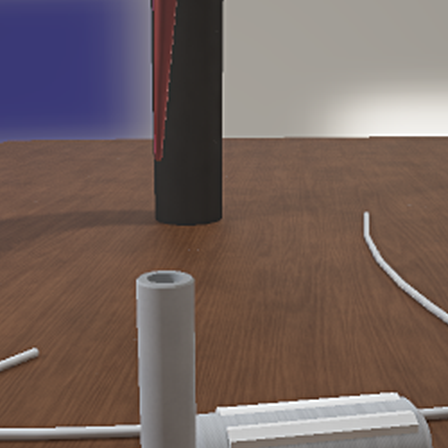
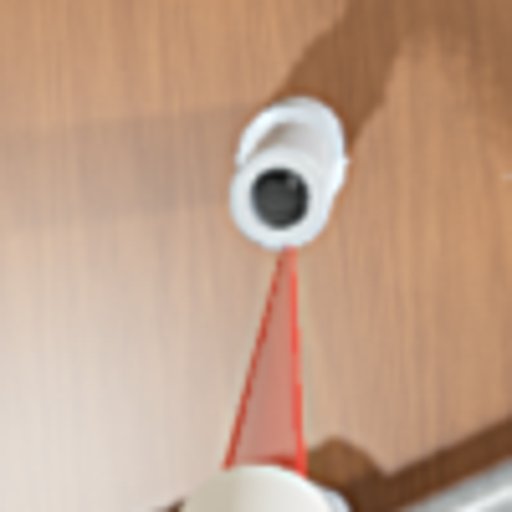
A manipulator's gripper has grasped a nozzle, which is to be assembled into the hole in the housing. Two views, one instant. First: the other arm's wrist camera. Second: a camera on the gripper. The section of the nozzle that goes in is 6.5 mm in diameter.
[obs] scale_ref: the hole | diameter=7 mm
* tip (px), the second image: [287, 249]
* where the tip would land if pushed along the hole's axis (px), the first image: [160, 273]
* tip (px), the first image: [158, 159]
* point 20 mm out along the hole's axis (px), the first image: [162, 173]
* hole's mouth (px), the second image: [279, 198]
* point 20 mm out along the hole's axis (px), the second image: [272, 219]
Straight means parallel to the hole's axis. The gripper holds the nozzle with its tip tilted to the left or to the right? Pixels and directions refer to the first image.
The tip is tilted to the left.
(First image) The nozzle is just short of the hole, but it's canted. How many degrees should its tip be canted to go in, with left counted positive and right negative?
-4°
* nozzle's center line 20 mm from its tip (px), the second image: [278, 335]
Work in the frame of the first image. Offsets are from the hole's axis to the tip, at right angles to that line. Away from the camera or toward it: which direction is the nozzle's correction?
Toward the camera.
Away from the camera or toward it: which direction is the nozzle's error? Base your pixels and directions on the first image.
Away from the camera.
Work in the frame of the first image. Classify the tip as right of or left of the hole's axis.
left
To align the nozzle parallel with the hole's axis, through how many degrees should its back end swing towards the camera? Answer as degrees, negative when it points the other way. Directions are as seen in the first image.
12
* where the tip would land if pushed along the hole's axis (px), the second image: [293, 222]
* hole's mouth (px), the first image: [165, 278]
